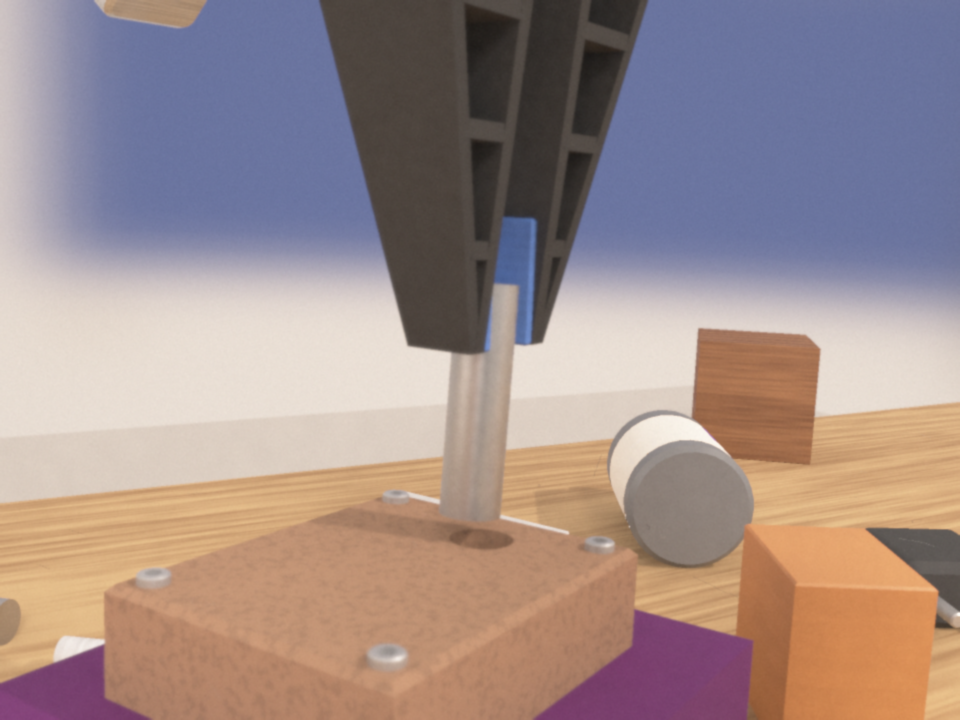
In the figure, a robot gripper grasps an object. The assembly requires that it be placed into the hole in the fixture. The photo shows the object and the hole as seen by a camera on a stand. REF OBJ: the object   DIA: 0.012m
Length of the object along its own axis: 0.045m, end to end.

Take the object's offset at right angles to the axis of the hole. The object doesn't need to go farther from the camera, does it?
No, it doesn't.

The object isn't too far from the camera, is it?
Yes, it is.

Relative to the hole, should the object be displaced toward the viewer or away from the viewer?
Toward the viewer

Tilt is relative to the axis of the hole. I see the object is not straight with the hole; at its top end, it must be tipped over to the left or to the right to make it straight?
It must be tipped to the left.

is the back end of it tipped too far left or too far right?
right

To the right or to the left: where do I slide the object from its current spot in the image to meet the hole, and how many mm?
To the right, 2.5 mm

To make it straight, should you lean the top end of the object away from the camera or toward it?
toward

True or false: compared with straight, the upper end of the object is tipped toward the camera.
False

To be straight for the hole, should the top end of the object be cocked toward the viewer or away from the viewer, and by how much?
Toward the viewer, 3.5°
